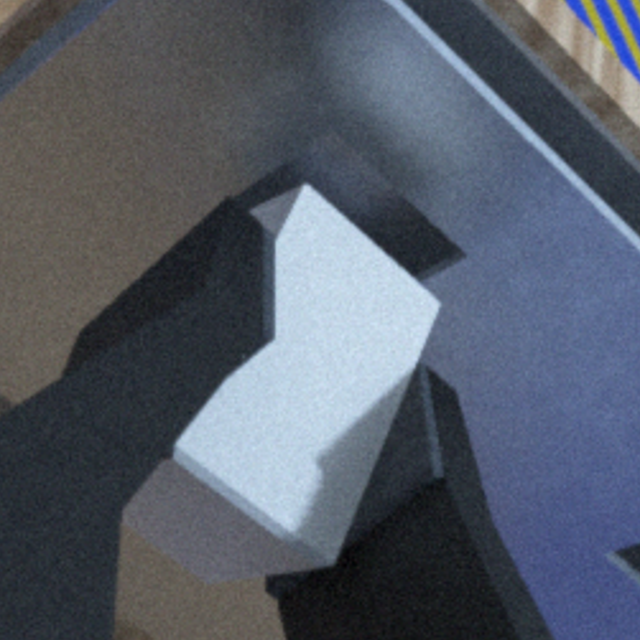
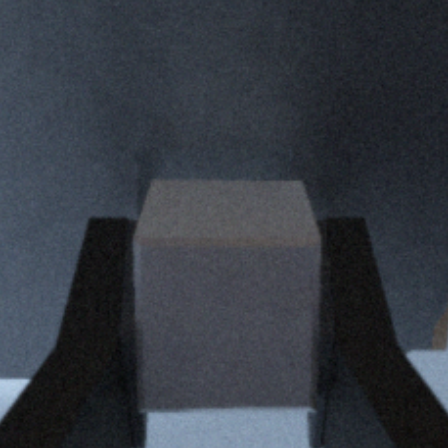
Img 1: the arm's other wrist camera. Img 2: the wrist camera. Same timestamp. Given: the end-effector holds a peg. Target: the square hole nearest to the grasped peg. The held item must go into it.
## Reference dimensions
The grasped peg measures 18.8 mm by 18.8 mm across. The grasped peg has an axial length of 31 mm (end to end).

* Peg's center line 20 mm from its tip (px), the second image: (227, 297)
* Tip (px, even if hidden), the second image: (227, 251)
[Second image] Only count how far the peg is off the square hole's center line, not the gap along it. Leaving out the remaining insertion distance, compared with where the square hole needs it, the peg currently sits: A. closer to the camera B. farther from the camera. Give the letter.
B
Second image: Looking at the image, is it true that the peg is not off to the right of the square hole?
No
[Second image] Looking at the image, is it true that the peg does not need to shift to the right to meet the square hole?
Yes
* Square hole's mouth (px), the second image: (213, 220)
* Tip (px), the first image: (316, 264)
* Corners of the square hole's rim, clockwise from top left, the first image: (204, 216), (333, 131), (469, 256), (334, 327)
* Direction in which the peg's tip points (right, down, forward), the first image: [0.37, -0.78, 0.50]
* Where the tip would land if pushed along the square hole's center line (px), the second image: (227, 229)
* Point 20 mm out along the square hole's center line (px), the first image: (287, 378)
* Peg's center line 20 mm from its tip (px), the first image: (239, 425)
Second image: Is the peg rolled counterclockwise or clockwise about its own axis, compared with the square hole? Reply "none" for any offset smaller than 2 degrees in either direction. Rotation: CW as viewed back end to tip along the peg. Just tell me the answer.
none
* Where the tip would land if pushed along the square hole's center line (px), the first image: (331, 219)
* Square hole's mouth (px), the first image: (334, 236)
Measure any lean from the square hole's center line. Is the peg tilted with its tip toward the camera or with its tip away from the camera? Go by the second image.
It's tilted 11.1° with its tip away from the camera.
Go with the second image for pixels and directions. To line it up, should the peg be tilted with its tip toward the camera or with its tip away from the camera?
Tilt it 11.1° with its tip toward the camera.
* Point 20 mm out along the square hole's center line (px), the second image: (211, 290)
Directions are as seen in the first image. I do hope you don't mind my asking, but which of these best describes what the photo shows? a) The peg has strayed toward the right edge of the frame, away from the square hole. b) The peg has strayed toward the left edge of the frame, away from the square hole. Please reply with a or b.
b
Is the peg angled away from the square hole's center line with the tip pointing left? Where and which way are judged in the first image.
No
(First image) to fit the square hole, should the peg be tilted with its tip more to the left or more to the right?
left
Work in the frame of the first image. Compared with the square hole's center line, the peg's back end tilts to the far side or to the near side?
Far side
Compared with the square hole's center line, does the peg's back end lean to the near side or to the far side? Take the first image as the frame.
Far side
